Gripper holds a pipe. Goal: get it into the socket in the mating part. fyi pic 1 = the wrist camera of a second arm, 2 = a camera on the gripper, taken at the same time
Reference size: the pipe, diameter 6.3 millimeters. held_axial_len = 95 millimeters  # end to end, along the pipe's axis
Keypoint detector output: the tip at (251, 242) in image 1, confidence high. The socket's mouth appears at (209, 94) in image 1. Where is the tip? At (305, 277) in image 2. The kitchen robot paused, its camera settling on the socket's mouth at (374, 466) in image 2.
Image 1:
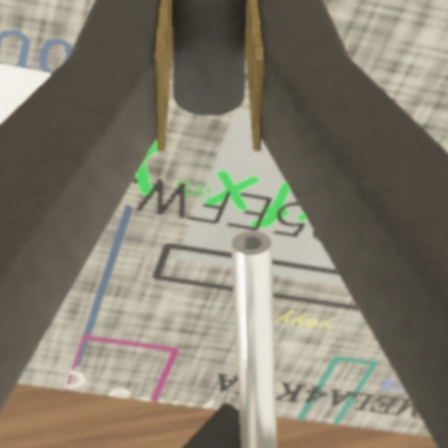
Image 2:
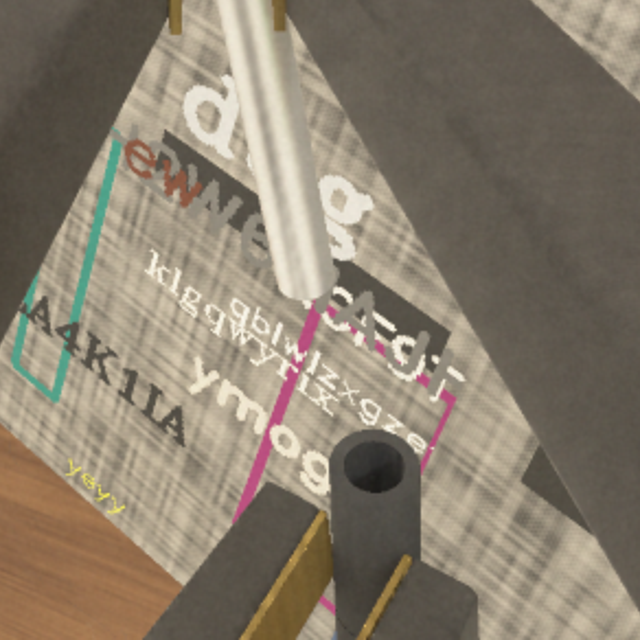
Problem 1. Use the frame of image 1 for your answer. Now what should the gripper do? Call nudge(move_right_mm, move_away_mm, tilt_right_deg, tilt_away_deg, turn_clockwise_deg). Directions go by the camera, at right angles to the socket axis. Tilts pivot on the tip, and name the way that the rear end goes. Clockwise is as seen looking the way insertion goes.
nudge(-6.7, 1.8, -3, 6, 0)

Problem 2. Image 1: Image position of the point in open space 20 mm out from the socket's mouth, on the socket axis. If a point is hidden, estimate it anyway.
(209, 200)

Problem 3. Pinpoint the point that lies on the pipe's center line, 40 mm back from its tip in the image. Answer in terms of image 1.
(258, 429)

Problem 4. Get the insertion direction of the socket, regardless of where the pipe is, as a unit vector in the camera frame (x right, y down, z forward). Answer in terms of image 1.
[0.00, -0.86, -0.52]

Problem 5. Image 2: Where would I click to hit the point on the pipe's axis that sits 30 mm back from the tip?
(262, 60)

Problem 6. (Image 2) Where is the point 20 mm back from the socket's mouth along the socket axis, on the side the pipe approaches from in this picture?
(371, 337)

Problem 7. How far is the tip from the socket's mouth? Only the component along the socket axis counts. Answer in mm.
27.0 mm

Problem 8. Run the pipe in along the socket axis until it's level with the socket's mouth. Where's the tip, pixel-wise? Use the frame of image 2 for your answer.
(314, 453)

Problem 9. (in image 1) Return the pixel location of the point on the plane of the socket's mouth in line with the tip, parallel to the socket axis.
(255, 102)
